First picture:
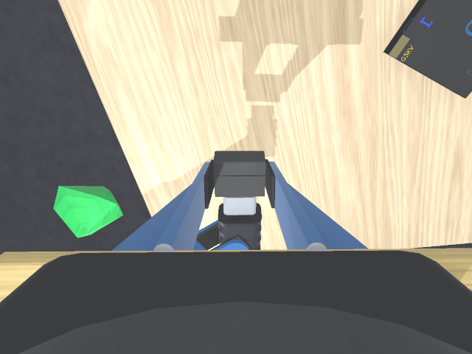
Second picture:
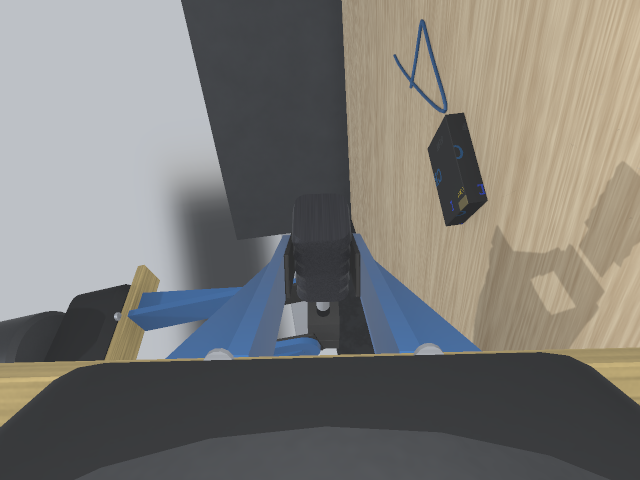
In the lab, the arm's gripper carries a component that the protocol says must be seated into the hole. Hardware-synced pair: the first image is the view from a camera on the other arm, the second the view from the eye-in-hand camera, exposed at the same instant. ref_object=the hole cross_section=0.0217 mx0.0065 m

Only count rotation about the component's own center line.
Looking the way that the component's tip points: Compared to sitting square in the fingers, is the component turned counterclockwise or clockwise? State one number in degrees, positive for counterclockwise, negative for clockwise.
0.0
